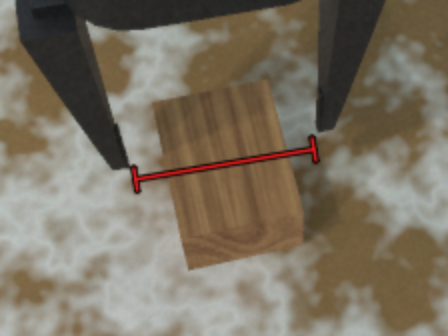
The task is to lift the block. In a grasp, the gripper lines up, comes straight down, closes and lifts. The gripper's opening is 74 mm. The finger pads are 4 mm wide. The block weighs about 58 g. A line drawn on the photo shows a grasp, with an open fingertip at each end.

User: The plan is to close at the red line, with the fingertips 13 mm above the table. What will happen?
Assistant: It's held firmly, and lifts cleanly.
